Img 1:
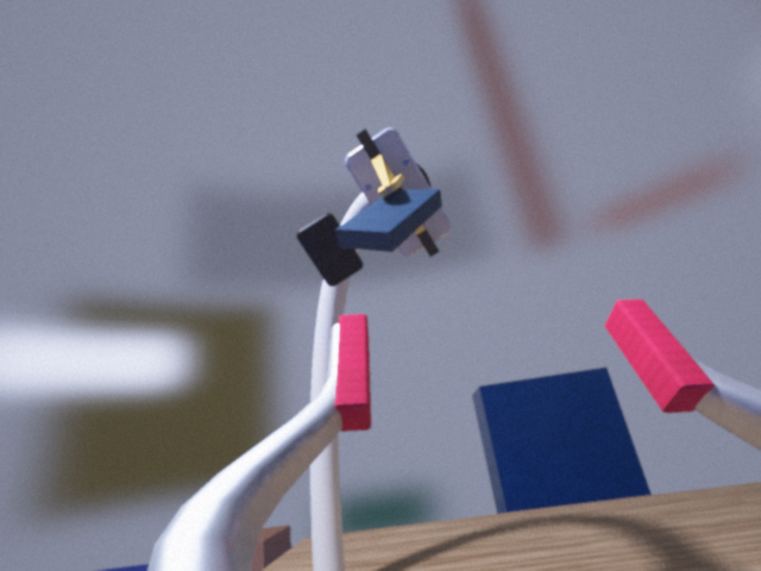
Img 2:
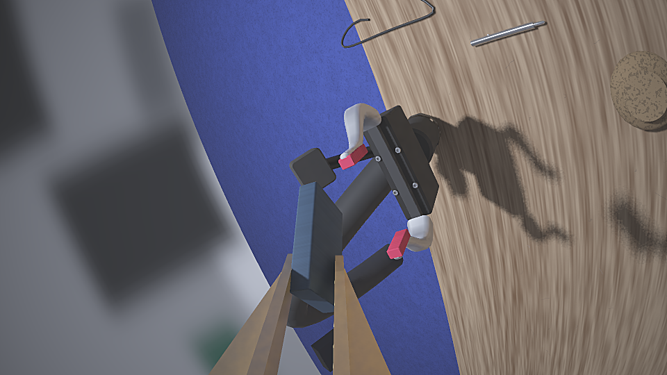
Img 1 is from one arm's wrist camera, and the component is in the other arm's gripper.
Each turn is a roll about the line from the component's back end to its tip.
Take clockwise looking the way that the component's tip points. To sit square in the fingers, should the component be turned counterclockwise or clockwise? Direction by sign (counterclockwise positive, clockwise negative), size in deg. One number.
-26

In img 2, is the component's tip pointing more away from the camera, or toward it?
away

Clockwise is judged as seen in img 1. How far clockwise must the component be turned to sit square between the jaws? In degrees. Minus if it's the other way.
-26

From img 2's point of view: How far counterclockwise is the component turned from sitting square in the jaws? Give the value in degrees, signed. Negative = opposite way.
+26
